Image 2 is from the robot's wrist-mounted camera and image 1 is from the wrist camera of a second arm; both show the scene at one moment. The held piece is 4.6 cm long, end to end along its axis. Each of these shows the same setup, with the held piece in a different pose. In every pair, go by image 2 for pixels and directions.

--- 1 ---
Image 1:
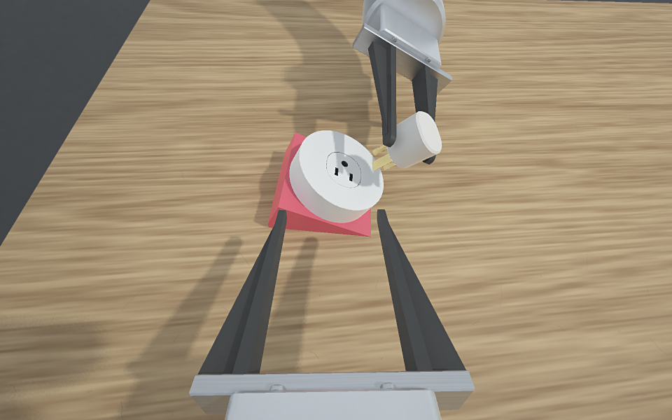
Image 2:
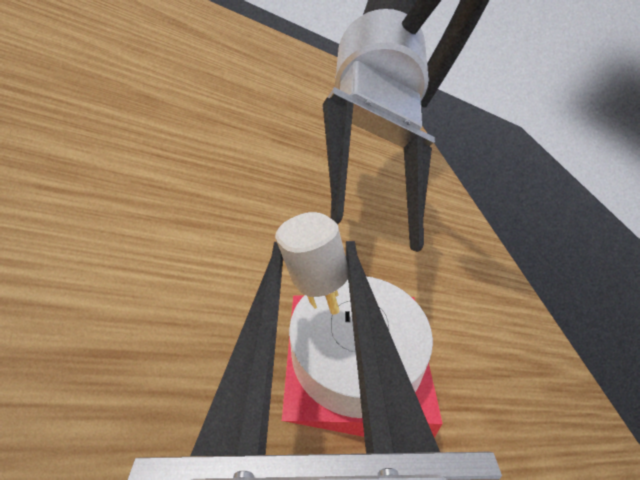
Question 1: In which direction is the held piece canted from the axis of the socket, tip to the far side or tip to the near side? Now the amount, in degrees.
Near side, 6°

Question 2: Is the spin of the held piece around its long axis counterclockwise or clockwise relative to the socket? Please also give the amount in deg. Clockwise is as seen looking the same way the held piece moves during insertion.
Counterclockwise, 30°

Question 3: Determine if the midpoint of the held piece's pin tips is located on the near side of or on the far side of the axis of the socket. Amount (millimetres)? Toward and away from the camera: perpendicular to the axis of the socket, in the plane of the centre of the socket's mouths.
Near side, 4.1 mm
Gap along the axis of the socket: 19.6 mm

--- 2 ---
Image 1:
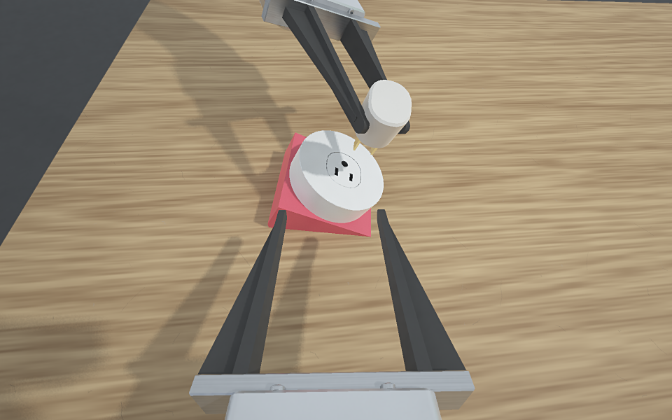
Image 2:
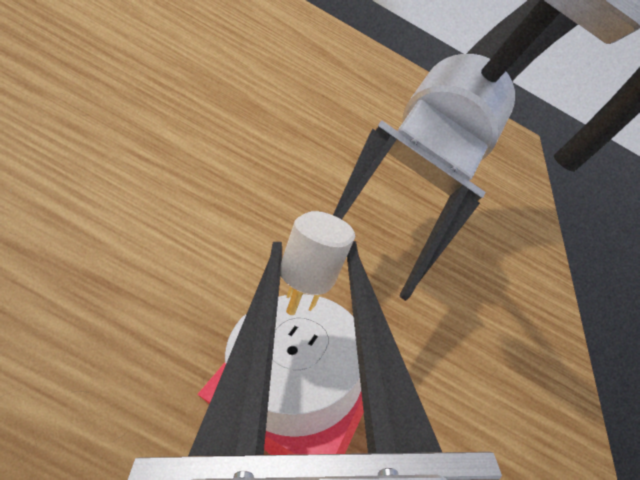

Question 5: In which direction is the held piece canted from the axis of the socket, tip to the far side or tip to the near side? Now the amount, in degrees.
Near side, 7°

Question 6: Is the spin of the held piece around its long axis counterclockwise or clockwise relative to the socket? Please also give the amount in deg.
Counterclockwise, 2°

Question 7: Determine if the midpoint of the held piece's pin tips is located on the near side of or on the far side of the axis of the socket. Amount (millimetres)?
Near side, 2.0 mm
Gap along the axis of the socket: 30.4 mm

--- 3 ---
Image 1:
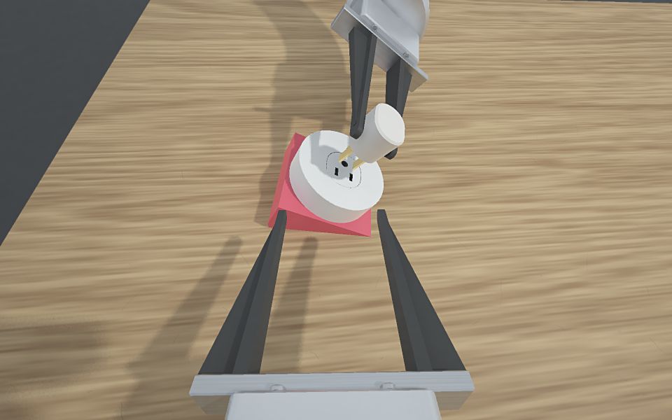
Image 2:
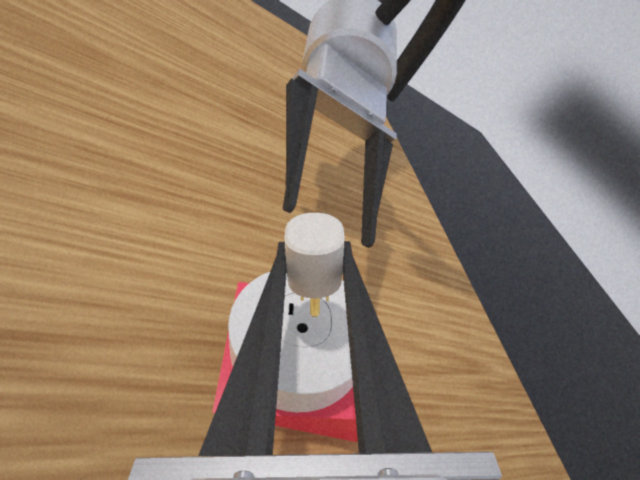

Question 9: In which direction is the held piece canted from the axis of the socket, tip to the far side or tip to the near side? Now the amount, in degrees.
Near side, 5°

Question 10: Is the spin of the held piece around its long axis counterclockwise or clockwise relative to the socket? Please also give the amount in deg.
0°
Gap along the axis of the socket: 13.1 mm

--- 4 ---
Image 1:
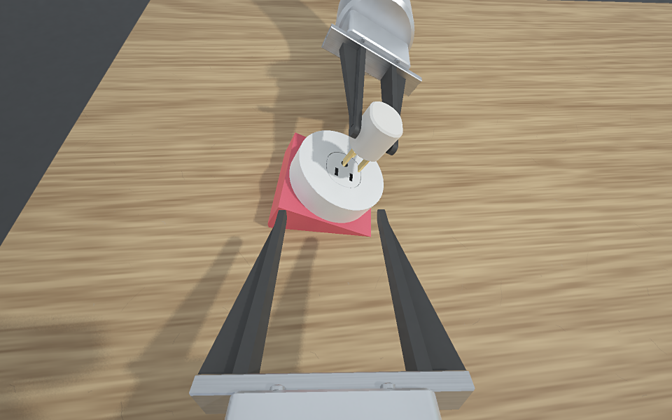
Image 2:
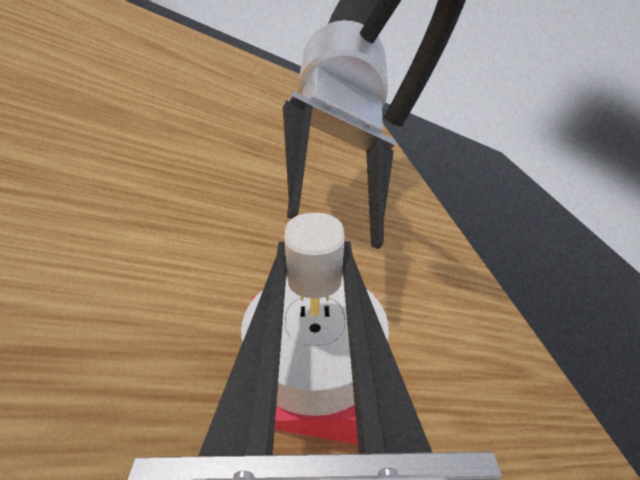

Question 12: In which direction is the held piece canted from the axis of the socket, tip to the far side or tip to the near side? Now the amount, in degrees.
0°

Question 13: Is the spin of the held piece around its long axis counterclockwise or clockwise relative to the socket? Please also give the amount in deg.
0°

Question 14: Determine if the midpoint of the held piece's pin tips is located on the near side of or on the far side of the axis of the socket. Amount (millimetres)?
0.0 mm
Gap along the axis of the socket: 10.9 mm

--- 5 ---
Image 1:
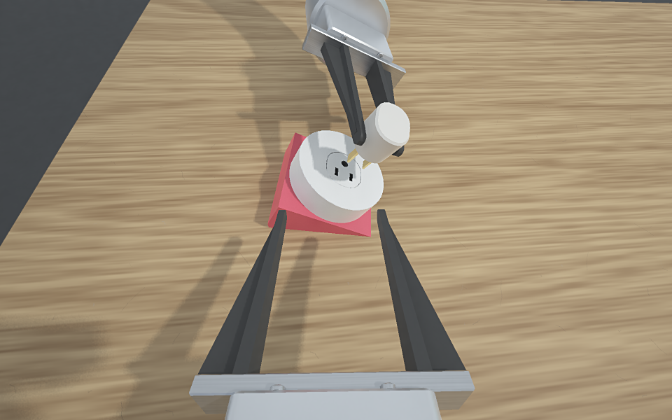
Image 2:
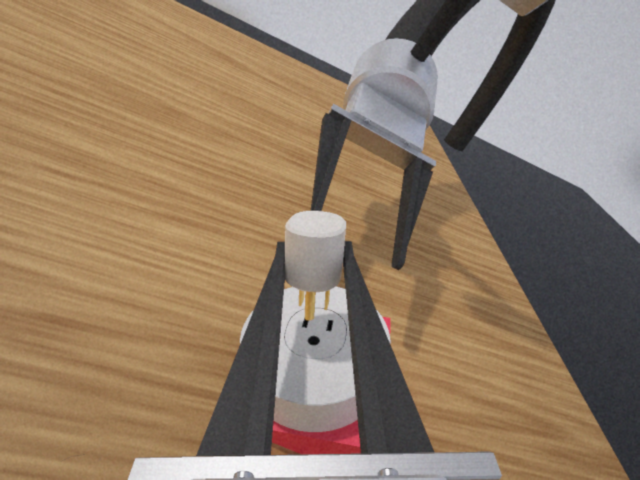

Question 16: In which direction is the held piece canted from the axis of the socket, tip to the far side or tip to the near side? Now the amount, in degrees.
Near side, 12°

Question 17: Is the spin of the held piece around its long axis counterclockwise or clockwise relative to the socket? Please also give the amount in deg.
0°

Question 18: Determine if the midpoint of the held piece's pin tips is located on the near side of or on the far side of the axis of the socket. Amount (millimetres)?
Near side, 1.3 mm
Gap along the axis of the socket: 16.0 mm
